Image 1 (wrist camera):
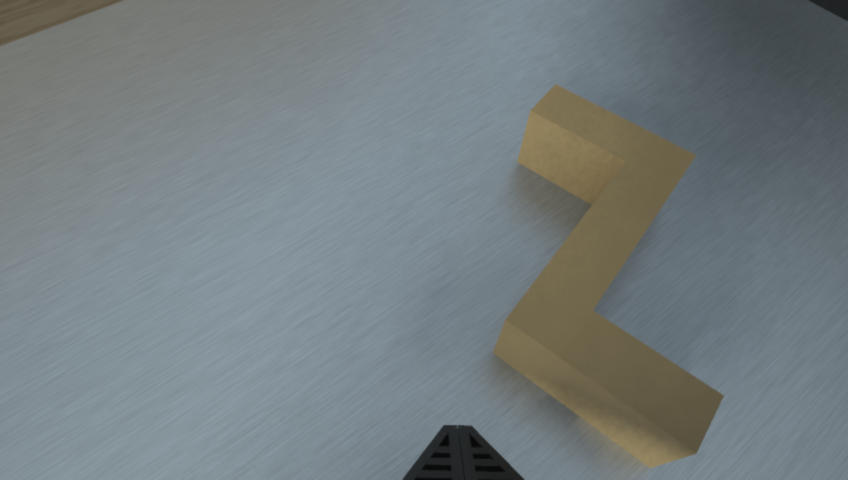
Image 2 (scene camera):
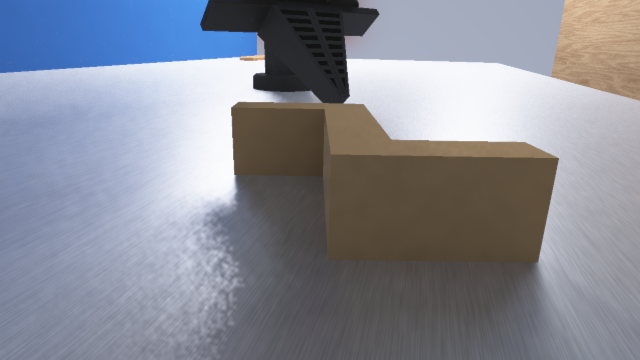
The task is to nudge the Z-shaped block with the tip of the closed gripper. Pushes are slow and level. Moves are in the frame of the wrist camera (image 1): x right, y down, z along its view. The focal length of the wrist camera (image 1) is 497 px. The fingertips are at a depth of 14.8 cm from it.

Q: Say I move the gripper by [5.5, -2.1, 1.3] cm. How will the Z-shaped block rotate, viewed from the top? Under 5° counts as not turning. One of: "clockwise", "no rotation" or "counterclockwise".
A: counterclockwise

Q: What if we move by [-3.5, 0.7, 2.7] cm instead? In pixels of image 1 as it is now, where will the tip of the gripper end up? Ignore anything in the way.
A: [353, 433]

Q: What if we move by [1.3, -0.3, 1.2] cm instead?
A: [494, 420]
